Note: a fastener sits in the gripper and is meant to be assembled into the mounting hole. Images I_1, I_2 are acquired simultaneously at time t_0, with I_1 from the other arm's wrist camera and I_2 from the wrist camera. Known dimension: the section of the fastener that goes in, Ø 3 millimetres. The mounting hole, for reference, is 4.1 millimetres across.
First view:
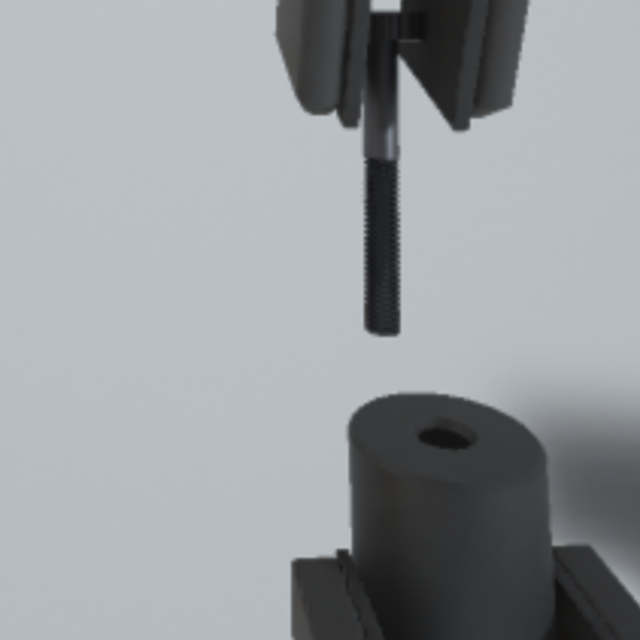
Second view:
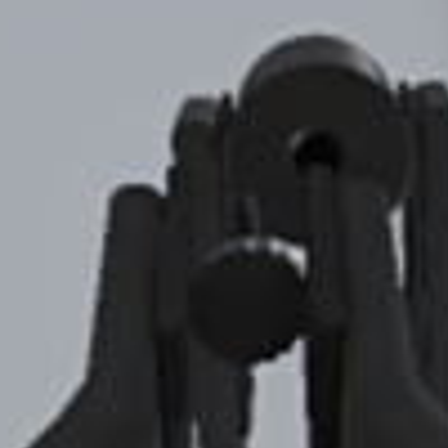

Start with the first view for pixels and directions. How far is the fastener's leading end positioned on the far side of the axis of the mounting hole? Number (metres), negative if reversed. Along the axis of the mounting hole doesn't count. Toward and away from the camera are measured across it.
-0.0038

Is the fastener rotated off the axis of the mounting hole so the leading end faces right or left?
Left

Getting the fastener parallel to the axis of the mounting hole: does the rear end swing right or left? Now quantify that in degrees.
Left, 2 degrees

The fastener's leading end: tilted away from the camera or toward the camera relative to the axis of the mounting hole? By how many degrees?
Toward, 1 degree
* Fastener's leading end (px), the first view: [382, 330]
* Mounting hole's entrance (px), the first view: [443, 432]
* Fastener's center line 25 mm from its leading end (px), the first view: [380, 24]
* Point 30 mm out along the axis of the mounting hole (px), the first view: [427, 72]
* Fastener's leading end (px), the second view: [248, 212]
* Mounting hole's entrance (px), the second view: [318, 158]
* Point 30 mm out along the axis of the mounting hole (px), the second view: [325, 247]
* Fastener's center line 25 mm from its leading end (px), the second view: [249, 303]
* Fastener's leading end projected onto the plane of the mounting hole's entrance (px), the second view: [252, 188]
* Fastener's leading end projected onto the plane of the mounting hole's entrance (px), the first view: [386, 448]
